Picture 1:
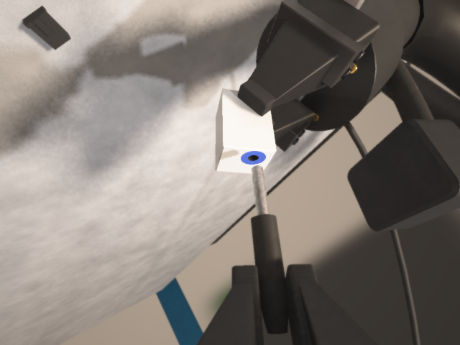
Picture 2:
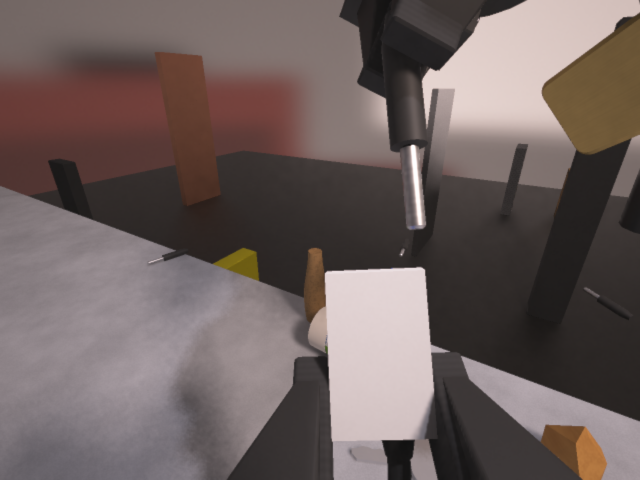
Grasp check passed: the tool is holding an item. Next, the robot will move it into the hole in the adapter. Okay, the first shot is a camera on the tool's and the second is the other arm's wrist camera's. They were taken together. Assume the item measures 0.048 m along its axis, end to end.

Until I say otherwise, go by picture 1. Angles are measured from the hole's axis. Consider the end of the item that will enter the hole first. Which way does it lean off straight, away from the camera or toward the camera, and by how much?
Toward the camera, 2°

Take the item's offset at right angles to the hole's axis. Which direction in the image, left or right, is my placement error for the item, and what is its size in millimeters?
Right, 1.0 mm

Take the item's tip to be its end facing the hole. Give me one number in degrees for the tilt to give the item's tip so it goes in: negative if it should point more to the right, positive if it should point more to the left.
-2°

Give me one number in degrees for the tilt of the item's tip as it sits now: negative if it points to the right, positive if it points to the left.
+2°

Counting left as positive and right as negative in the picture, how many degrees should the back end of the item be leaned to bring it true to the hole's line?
2°

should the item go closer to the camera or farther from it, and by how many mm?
farther from the camera, 7.0 mm

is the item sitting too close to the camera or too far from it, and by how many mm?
too close to the camera, 7.0 mm
